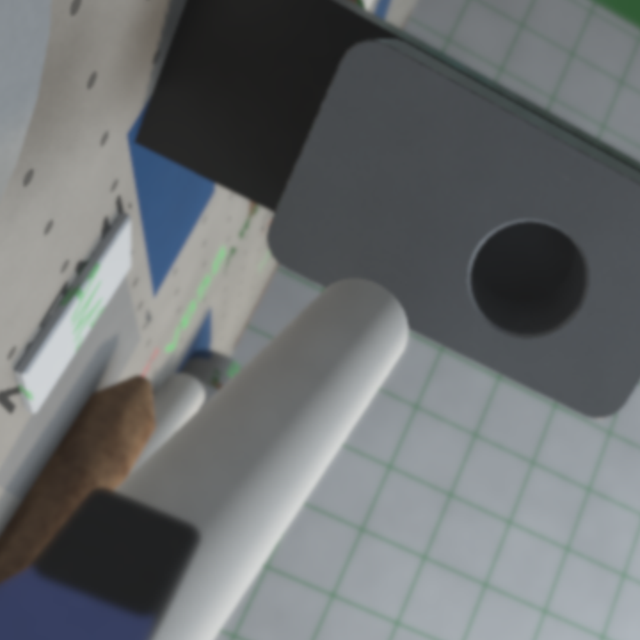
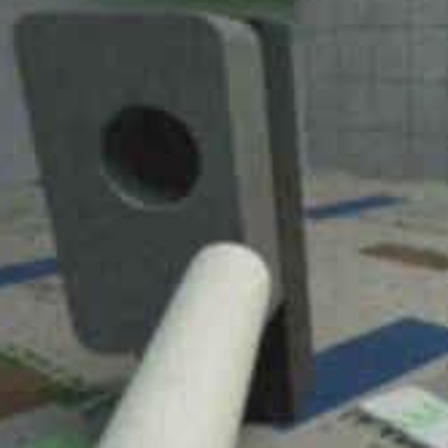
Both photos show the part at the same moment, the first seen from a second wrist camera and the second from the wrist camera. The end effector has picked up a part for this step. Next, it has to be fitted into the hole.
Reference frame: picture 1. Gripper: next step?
Swing the part's tail end 8.6 degrees right and 3.8 degrees to the near side, pivoting on its leading end. Move the part 26.3 mm right and 8.6 mm to the near side. Then push it straight in.
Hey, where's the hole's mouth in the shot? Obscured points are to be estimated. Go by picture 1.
(528, 280)
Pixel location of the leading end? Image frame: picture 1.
(359, 326)
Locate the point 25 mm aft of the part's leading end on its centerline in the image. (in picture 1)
(307, 389)
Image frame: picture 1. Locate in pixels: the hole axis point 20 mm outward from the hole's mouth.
(534, 314)
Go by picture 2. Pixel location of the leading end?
(229, 281)
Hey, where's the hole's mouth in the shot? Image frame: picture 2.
(149, 158)
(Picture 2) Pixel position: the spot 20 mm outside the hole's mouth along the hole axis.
(106, 172)
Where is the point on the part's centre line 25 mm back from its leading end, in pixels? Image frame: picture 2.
(208, 340)
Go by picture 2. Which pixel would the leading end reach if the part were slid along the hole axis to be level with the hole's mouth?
(244, 266)
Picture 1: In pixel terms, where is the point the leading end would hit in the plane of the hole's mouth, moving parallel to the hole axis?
(368, 305)
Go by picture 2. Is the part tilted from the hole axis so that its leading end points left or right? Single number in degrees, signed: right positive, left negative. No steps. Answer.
-6.3
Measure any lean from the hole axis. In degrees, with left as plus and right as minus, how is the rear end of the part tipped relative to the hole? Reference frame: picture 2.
-6.3°
